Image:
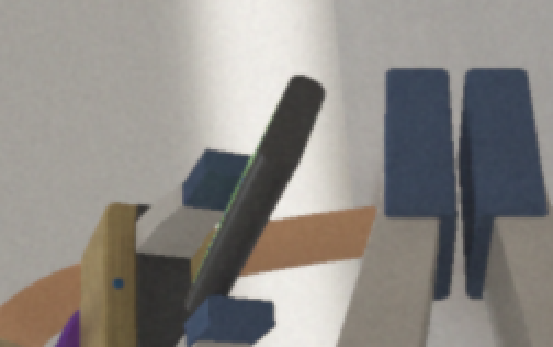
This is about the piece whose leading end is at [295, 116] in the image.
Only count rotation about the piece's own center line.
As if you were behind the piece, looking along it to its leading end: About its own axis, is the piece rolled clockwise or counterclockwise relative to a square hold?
counterclockwise

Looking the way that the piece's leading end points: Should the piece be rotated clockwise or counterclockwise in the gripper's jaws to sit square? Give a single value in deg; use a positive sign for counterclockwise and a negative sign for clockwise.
-25

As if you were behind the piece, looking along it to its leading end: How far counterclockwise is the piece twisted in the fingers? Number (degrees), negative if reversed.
25

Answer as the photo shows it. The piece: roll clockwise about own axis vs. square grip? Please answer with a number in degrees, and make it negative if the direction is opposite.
25
